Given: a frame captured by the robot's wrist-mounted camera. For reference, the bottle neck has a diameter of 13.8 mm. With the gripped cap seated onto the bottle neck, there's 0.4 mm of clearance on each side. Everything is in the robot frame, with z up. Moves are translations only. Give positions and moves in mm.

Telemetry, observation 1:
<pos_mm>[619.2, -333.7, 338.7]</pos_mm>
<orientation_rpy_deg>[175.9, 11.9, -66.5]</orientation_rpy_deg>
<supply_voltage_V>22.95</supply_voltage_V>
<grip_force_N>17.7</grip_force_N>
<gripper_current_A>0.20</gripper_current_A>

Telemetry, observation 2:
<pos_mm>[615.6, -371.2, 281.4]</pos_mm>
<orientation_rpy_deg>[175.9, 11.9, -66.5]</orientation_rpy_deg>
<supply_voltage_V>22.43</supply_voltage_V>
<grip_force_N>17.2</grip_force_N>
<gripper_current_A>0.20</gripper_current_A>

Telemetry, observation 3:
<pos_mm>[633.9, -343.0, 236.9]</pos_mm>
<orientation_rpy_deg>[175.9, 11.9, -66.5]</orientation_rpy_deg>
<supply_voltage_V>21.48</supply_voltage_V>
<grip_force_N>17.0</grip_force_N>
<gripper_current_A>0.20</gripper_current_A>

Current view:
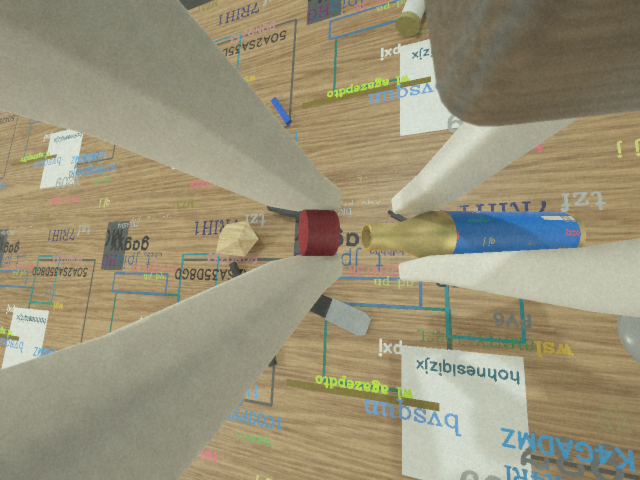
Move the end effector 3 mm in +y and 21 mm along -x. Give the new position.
[612.9, -340.0, 236.9]
